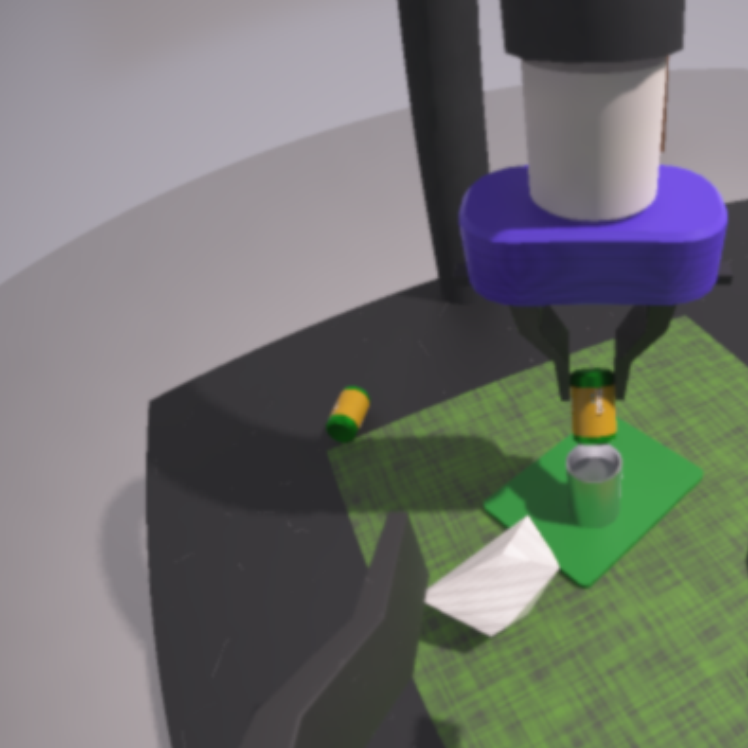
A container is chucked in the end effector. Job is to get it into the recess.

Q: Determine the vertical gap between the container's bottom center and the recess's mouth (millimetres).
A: 9 mm
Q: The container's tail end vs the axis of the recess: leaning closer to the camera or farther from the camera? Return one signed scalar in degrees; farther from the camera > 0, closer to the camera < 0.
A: +31
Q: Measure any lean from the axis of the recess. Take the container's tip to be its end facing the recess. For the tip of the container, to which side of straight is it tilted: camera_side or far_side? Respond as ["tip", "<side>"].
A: ["tip", "camera_side"]
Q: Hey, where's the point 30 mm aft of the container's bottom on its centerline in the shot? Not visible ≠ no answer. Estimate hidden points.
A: [592, 384]
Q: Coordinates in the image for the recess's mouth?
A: [594, 461]
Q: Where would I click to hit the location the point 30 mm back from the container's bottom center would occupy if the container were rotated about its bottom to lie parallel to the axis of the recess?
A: [594, 398]
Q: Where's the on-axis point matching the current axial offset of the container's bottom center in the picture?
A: [594, 450]
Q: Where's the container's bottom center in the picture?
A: [594, 441]
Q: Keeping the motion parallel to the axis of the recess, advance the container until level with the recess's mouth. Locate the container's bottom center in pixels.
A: [594, 453]
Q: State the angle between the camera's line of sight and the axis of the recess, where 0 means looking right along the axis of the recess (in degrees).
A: 42°
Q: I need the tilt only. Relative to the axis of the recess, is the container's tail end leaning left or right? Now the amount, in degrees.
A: left, 2°
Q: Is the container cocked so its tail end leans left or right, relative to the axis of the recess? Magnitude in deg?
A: left, 2°
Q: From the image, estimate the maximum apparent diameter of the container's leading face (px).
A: 36 px
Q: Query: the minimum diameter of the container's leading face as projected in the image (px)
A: 9 px
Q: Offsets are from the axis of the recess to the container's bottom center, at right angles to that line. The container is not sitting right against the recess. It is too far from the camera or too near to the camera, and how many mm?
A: Too far from the camera, by 6 mm.
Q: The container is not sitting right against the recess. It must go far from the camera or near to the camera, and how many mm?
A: Near to the camera, by 6 mm.
